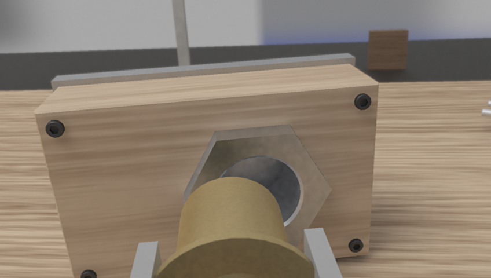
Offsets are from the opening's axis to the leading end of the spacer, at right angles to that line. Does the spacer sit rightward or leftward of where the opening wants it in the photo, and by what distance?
Leftward, 9.5 mm
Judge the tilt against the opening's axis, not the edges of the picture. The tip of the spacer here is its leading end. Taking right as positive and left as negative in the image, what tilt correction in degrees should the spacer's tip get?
-3°
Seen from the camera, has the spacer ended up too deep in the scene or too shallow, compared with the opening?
Too shallow
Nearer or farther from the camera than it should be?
nearer
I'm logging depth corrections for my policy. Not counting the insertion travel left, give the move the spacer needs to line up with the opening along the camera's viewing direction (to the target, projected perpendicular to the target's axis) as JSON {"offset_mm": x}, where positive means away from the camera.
{"offset_mm": 7.1}
